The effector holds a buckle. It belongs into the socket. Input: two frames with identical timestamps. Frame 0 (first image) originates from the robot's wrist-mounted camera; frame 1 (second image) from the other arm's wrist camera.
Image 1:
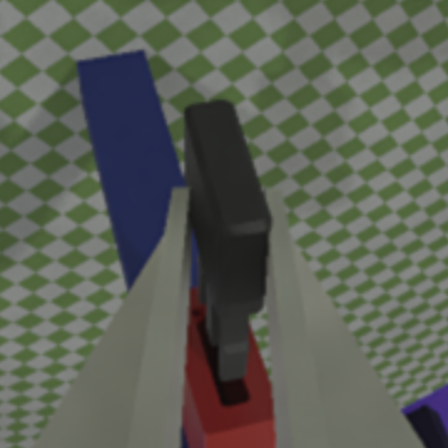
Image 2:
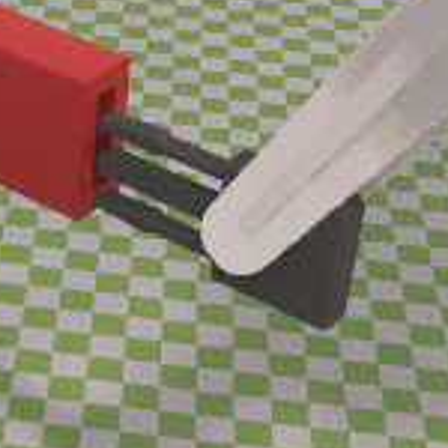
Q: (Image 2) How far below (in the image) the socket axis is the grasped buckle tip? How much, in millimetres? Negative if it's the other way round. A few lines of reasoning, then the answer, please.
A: Tip at x=103, y=158, socket at x=103, y=140
Gap along the axis ≈ 0.9 mm
Pushed straight in, it lands at x=98, y=156
Its miss has a component of 16.9 px down in the image
Scale that way ≈ 5.99 px/mm
Offset = 16.9 / 5.99 = 2.8 mm
=> 2.8
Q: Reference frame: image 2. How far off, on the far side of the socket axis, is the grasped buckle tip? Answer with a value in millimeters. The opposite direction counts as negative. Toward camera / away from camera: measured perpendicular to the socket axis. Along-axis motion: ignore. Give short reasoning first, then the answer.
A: Image 2: tip at x=103, y=158, socket at x=103, y=140
Image 1: tip at x=221, y=335, socket at x=220, y=353
Let g be the gap along the axis, d the offset away from image 2's camera, and s the offset downward in image 2
s ≈ 2.8 mm
In image 2 it looks 1.2 mm out along the axis: 0.88 g + 0.47 d = 1.2
In image 1 it looks 0.1 mm across the axis (right is positive): -0.94 d + 0.34 s = 0.1
Solving: g = 0.9 mm, d = 0.9 mm
=> 0.9
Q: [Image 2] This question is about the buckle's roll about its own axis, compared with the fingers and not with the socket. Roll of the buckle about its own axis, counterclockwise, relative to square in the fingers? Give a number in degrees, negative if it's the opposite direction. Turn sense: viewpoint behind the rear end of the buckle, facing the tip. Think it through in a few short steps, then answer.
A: Across its tip, its midline runs from x=99, y=201 to x=107, y=114
Square in the fingers, that would run from x=92, y=204 to x=114, y=112
So it's rolled about 14° counterclockwise
=> 14
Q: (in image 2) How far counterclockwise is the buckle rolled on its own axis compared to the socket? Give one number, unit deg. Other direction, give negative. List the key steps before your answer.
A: Across its tip, its midline runs from x=99, y=201 to x=107, y=114
Matched to the socket, that would run from x=100, y=200 to x=106, y=115
So it's rolled about 2° clockwise
=> -2
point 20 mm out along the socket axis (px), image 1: x=221, y=289
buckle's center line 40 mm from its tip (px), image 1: x=225, y=185
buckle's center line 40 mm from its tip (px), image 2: x=315, y=253
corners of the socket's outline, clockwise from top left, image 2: x=98, y=95, x=115, y=84, x=108, y=182, x=90, y=194
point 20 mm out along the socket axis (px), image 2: x=205, y=184
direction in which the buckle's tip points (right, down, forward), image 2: [-0.75, -0.33, 0.58]
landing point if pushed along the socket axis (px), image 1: x=221, y=338
